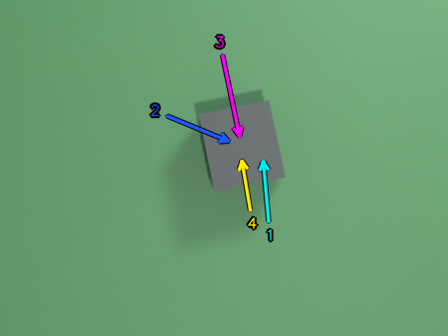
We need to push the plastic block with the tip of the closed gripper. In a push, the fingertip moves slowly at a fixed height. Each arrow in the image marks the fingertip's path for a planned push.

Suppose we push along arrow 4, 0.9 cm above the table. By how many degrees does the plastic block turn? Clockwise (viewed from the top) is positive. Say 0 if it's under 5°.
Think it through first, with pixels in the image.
The push goes from (250, 210) to (241, 161).
In the image, it goes mostly up.
The center of mass is at (241, 147).
The push's line passes through the center of mass.
Pushing up, through the center of mass, slides it with almost no turn.
Answer: 0
